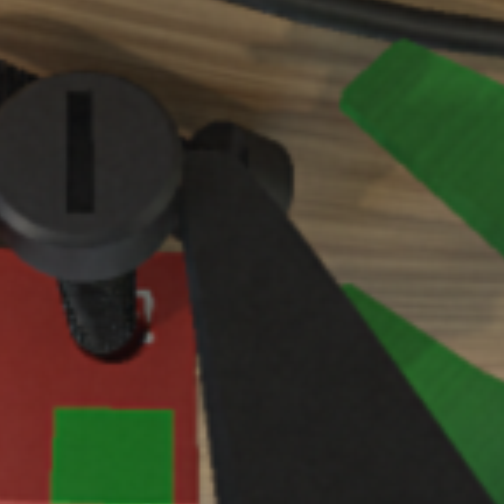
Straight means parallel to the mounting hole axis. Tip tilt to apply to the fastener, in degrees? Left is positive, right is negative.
+2°
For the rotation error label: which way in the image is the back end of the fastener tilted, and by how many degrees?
Left, 2°
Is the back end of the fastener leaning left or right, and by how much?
Left, 2°
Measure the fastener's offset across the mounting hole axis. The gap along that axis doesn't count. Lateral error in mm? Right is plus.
-1.8 mm
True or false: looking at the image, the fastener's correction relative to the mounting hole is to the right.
True
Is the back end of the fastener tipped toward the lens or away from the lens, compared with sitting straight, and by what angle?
Toward the lens, 6°
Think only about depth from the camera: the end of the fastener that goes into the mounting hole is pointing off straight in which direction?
Away from the camera
